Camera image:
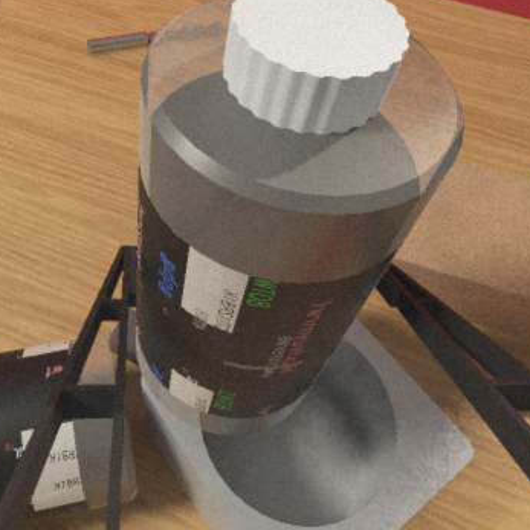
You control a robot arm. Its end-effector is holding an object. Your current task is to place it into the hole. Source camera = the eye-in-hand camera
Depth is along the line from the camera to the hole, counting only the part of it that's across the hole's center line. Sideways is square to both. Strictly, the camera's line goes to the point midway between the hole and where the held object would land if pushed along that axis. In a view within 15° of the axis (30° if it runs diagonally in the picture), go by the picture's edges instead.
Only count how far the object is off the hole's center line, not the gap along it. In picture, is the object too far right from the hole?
No
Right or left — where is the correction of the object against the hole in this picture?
Right
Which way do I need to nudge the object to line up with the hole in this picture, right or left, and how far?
Right, 29 mm
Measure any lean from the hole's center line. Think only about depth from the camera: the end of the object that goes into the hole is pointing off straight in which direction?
Toward the camera
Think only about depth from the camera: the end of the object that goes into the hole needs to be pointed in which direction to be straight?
Away from the camera
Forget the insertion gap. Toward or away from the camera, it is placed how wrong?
Too far away from the camera
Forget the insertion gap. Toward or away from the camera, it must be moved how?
Toward the camera
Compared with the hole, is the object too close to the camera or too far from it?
Too far
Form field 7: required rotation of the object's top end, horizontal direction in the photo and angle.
Left, 2°
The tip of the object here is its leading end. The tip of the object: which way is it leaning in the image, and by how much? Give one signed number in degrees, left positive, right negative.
2°
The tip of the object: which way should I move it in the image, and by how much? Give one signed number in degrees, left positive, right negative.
-2°
